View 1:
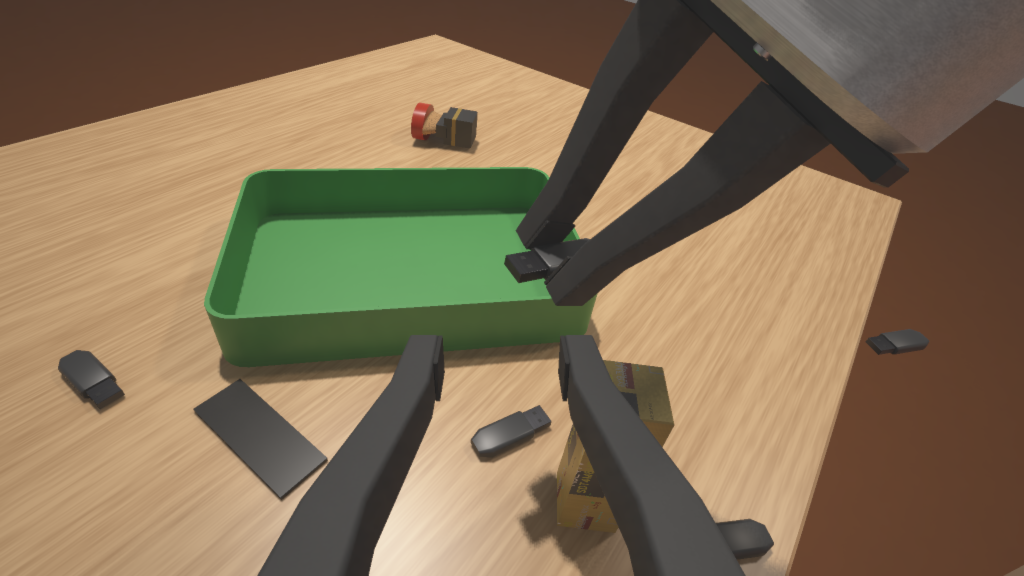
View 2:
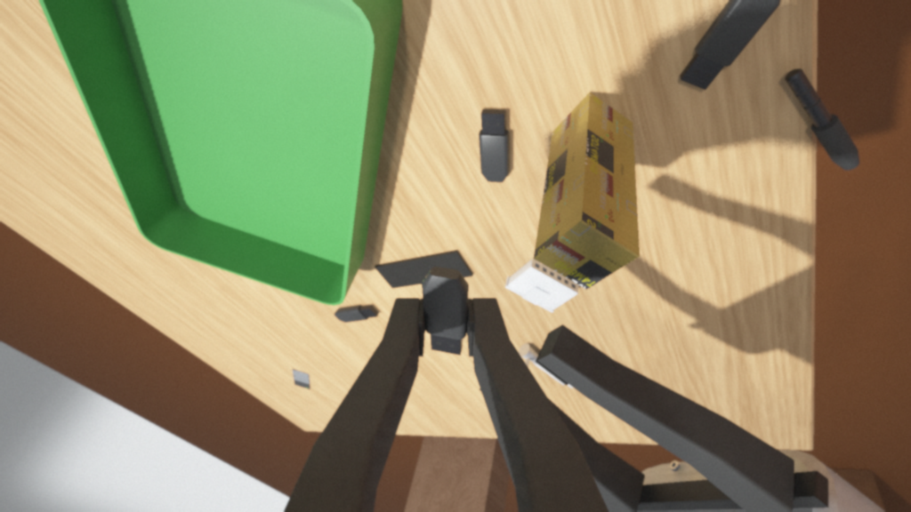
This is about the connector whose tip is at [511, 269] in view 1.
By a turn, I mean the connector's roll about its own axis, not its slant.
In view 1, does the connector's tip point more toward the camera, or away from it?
toward
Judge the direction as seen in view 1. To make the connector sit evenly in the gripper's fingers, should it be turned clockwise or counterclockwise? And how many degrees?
clockwise, 13 degrees
